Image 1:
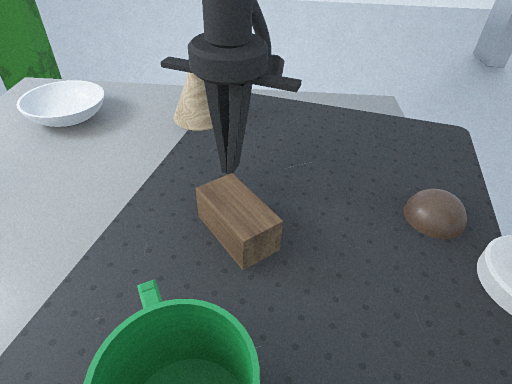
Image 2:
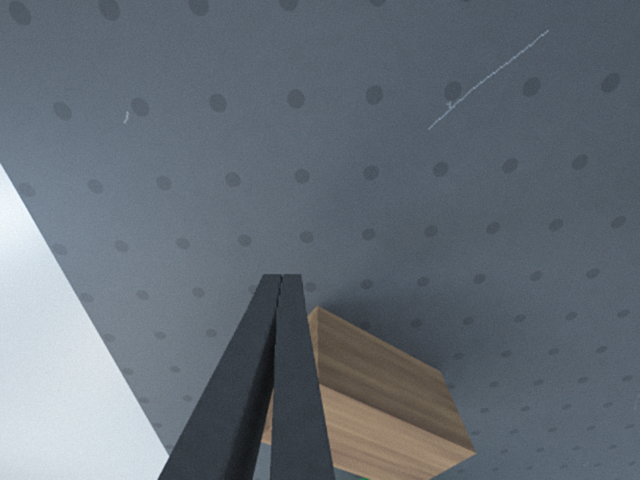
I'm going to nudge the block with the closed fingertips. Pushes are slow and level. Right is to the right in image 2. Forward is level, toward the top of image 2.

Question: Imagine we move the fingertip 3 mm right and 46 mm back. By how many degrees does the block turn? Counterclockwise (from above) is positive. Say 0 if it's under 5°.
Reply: 16

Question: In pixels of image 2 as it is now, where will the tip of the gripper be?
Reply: (297, 384)

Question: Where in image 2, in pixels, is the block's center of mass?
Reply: (363, 400)
